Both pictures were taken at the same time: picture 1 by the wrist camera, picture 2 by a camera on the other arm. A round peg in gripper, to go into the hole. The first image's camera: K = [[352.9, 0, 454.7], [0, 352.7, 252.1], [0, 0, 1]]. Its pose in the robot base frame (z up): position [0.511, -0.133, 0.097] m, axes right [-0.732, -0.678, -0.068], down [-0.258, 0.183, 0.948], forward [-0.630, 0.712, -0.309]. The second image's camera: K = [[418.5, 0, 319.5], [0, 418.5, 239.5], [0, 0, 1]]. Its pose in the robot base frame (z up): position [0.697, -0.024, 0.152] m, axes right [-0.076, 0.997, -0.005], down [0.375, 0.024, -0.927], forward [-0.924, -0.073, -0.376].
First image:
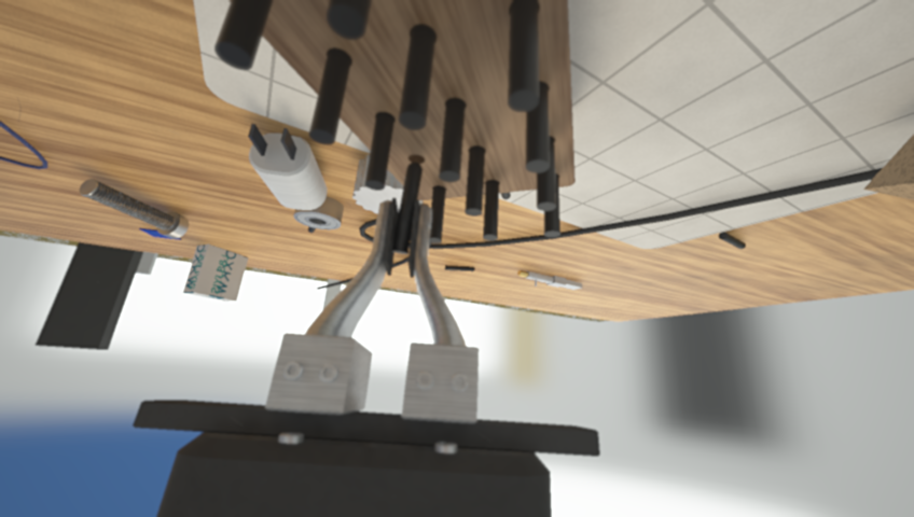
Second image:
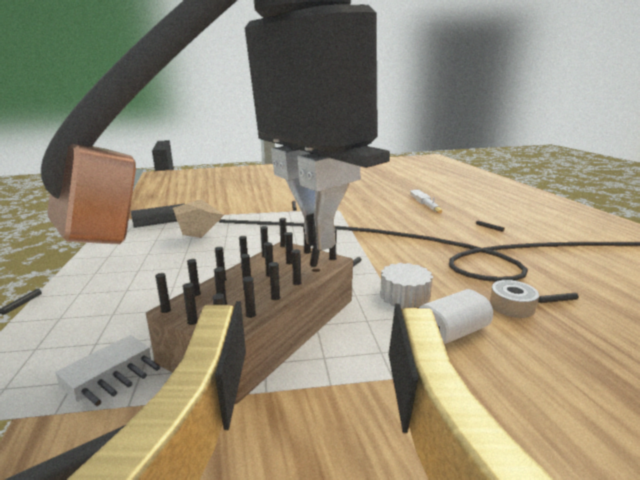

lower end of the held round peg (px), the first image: (416, 162)
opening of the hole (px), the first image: (416, 159)
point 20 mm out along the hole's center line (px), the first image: (410, 213)
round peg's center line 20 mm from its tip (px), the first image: (405, 221)
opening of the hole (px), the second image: (315, 270)
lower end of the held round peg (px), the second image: (312, 267)
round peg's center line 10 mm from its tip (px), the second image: (315, 253)
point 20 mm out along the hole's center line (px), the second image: (315, 241)
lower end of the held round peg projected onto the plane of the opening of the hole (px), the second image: (313, 271)
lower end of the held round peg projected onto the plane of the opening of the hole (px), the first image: (416, 155)
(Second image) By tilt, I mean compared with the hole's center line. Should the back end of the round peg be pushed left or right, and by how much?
Left, 10°
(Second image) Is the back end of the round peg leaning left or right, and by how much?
Right, 10°
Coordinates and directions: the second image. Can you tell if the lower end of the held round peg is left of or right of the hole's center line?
left
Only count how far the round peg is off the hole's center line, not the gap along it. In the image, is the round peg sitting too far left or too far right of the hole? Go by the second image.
Left
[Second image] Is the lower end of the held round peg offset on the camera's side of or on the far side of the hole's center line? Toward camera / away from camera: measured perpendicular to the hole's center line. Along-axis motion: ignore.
camera's side
